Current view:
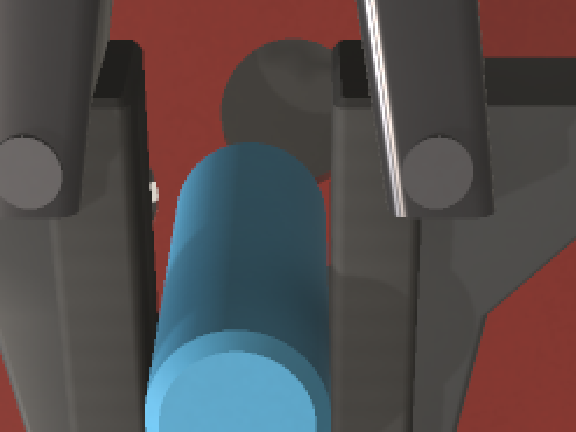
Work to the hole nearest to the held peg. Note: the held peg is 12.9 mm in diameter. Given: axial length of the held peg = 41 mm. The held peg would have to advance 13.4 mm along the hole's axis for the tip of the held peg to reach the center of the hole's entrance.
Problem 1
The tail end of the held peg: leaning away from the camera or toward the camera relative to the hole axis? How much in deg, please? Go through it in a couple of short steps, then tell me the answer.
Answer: If it were straight, the held peg would be seen about 19° from end-on
It's seen about 20° from end-on
Its tail end leans 20 - 19 = 1° away from the camera, so its leading end points toward the camera
=> Away, 1°

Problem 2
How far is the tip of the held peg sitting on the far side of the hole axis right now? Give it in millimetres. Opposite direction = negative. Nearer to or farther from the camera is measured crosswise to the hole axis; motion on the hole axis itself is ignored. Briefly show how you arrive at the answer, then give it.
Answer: Leading end at (251, 215), hole at (292, 115)
Gap along the axis ≈ 13.4 mm
Pushed straight in, it lands at (252, 163)
Its miss has a component of 47.6 px away from the camera
Scale that way ≈ 11.3 px/mm
Offset = 47.6 / 11.3 = 4.2 mm
=> 4.2

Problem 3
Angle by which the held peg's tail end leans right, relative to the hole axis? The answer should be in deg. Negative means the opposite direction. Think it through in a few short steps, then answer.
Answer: Leading end at (251, 215)
30 mm back along its center line: (241, 361)
If it were straight, that would be at (250, 360)
The difference has a component of 8.1 px left
At about 13.75 px/mm, that's 8.1 / 13.75 = 0.6 mm
Its tail end leans asin(0.6 / 30) = 1° that way, so its leading end points right
=> -1
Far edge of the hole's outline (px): (293, 189)
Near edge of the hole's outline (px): (292, 38)
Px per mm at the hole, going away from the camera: 11.5
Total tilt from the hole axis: 1°
